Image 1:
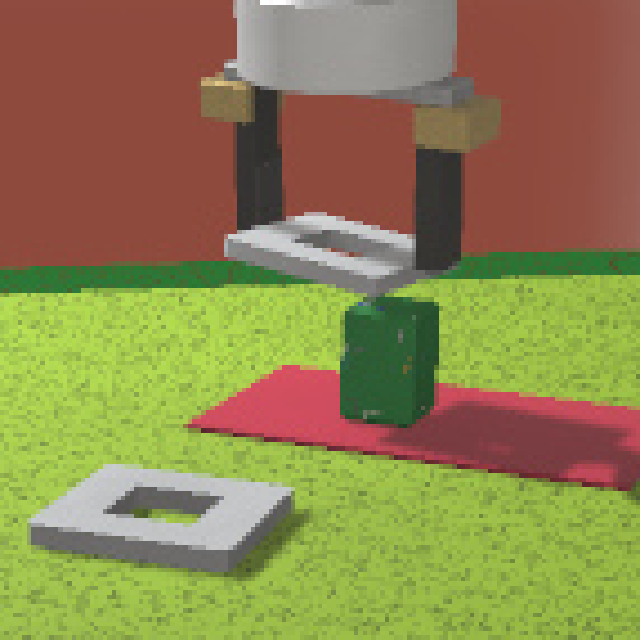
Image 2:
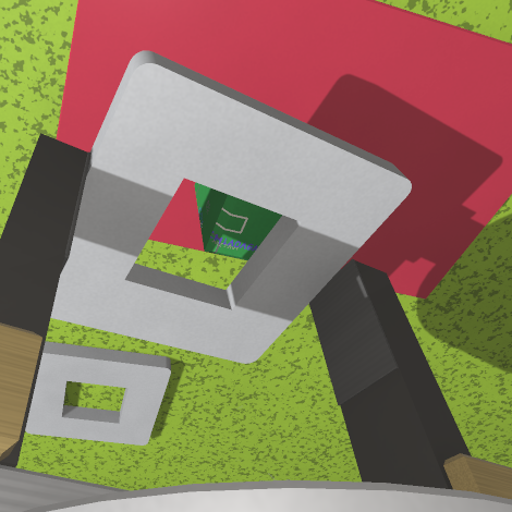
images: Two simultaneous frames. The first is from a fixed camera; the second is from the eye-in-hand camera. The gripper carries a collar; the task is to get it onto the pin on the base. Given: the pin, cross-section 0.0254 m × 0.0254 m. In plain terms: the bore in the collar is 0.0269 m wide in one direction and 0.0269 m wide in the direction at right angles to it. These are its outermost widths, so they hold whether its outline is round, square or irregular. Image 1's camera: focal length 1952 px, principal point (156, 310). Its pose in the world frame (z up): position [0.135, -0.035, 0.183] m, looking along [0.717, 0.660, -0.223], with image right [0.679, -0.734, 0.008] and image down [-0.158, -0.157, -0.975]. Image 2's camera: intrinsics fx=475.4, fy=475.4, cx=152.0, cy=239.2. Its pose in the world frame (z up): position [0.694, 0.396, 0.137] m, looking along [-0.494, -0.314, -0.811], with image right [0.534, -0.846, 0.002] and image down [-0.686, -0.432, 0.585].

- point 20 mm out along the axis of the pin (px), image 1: (394, 244)

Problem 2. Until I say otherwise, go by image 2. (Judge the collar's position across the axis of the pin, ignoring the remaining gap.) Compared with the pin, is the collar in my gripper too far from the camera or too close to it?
It's too close to the camera.

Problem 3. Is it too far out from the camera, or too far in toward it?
Too far in toward the camera, 12 mm.
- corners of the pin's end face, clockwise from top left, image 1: (350, 306), (372, 294), (432, 300), (412, 313)
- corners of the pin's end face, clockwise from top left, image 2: (246, 179), (331, 200), (292, 268), (214, 251)
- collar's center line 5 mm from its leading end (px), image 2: (209, 247)
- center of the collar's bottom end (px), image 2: (205, 232)
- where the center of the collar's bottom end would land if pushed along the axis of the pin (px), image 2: (200, 203)

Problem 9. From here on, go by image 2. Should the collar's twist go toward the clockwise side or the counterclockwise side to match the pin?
counterclockwise

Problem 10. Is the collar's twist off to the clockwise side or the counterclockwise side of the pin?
clockwise
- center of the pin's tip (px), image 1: (391, 303)
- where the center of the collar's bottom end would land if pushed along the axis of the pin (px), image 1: (340, 296)
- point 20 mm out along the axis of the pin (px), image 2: (290, 280)
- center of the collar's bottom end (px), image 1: (341, 262)

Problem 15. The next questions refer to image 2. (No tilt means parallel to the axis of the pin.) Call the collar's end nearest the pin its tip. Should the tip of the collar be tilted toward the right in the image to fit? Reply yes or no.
yes

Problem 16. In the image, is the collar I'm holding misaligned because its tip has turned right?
No

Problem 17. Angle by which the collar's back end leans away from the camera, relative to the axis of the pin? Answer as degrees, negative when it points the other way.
4

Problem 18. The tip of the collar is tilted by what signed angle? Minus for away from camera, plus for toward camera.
+4°
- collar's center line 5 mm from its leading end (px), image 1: (343, 247)
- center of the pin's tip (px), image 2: (270, 227)
